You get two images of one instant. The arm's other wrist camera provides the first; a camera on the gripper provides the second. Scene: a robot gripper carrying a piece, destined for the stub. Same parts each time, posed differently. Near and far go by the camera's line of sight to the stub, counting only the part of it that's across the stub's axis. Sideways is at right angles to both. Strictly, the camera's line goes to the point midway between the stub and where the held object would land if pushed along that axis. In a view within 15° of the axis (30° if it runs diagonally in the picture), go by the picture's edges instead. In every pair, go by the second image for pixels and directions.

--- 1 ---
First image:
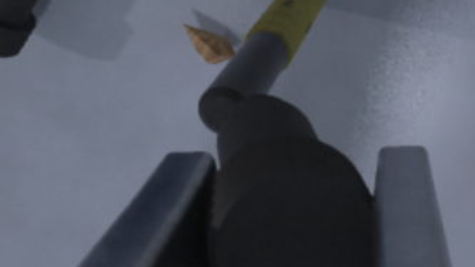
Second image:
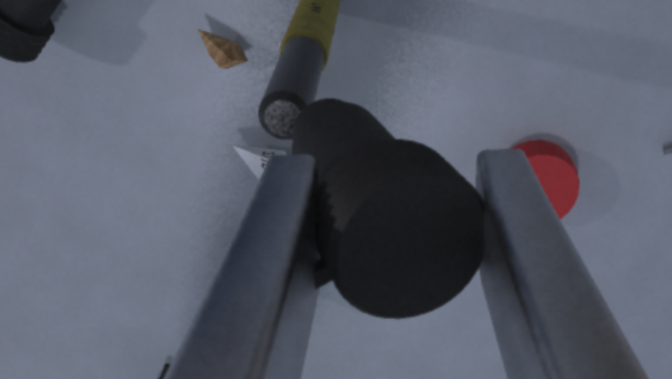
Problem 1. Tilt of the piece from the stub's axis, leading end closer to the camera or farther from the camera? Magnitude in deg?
7° farther
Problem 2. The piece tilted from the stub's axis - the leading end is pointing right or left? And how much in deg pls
16° left
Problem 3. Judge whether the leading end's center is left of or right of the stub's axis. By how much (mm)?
12.2 mm right
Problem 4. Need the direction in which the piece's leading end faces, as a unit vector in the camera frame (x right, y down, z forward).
[-0.34, -0.46, 0.82]

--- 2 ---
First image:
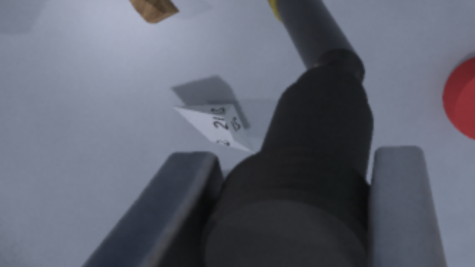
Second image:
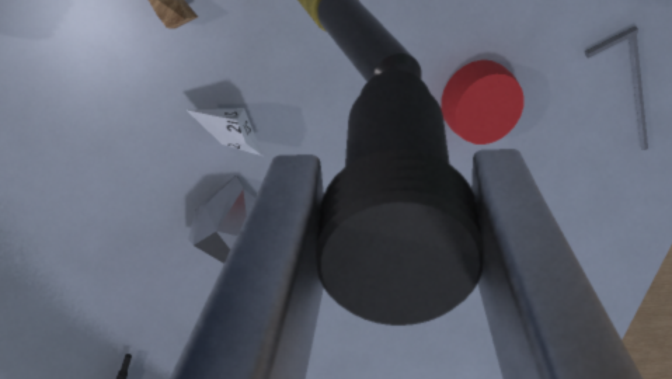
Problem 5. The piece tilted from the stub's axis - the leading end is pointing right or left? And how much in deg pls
16° right
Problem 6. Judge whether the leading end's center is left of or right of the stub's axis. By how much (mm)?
4.7 mm left
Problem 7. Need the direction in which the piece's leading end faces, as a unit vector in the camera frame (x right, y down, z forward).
[-0.04, -0.62, 0.78]

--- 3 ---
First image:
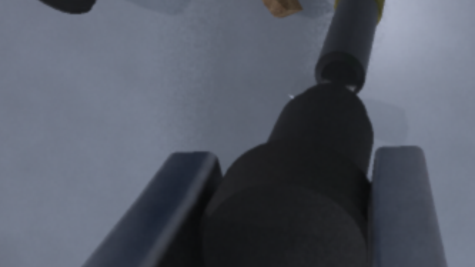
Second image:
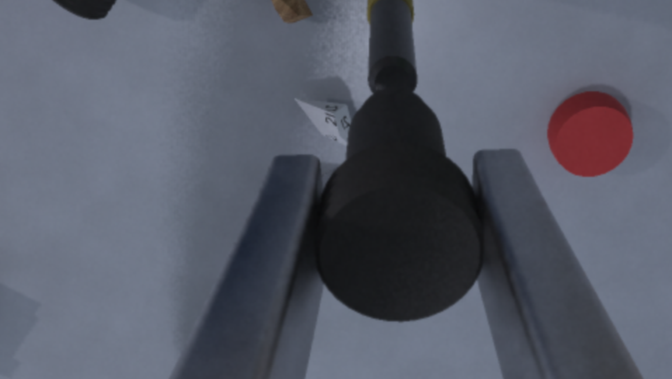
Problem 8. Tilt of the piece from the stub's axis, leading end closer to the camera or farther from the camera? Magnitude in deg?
4° farther
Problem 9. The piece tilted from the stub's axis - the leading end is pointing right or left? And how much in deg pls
0°
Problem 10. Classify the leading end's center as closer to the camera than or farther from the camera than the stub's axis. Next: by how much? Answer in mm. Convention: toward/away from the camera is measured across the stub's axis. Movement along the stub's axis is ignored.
1.7 mm farther
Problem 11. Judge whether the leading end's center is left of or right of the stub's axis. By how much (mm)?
0.1 mm right
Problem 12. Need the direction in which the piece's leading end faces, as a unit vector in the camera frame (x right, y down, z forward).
[-0.04, -0.53, 0.85]

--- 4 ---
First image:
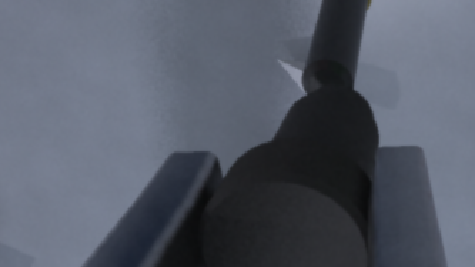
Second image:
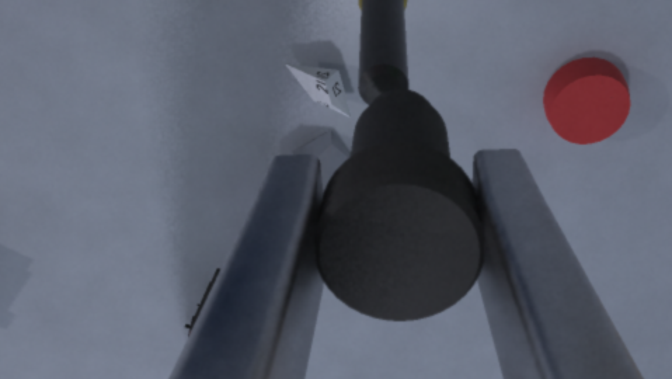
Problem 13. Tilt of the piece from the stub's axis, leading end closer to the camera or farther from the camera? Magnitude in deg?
11° farther
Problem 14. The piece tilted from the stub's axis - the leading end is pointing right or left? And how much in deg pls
1° right
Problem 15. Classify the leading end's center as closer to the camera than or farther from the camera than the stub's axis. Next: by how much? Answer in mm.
0.5 mm farther
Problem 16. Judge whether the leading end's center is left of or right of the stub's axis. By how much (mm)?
4.4 mm right
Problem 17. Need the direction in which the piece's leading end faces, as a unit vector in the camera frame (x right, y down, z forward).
[-0.02, -0.52, 0.85]
